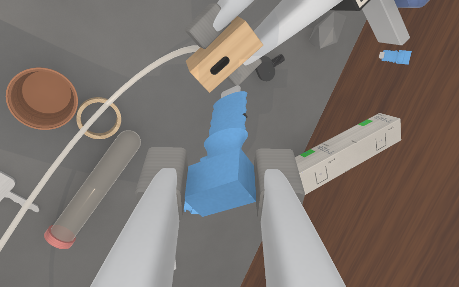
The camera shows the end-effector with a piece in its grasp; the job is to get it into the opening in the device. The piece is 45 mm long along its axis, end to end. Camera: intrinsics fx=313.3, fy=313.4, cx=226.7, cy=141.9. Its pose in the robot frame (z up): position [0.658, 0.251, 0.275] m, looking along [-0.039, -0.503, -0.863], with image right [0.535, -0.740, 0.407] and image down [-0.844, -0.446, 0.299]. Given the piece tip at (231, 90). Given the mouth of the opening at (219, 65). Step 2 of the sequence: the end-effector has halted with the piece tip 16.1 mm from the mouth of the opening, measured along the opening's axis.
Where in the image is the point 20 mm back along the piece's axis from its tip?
(226, 129)
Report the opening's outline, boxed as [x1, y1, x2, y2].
[210, 57, 229, 74]
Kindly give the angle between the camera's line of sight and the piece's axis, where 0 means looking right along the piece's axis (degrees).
34
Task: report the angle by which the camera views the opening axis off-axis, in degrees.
19
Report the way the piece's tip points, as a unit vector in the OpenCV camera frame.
[0.07, -0.69, 0.72]
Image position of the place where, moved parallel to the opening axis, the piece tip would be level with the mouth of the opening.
(221, 76)
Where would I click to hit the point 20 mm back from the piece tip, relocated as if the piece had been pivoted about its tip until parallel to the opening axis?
(246, 114)
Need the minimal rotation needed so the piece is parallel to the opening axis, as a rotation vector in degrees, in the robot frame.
[4, 21, 0]
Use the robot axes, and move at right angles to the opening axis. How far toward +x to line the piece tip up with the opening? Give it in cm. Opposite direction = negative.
0.27
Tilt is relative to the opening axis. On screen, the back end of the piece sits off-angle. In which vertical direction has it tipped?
Down
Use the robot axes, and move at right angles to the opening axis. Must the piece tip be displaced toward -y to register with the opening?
no
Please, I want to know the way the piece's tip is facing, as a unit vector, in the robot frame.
[0.59, -0.11, -0.80]
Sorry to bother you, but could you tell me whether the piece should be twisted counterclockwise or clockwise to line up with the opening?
Counterclockwise
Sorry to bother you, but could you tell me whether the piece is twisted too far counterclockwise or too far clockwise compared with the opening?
Clockwise
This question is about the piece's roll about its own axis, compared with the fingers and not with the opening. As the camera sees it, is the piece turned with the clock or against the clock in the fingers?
against
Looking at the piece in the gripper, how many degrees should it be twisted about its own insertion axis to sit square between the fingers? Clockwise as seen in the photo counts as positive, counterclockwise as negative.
32°
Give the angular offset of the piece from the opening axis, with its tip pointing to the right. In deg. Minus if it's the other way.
16
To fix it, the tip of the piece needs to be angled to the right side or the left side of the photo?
It needs to be angled to the left side.
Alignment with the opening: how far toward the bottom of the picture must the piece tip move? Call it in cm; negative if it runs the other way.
-0.41
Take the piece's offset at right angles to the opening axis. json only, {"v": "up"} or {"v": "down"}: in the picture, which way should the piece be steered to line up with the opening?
{"v": "up"}
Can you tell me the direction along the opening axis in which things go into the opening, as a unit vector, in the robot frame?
[0.26, -0.06, -0.96]
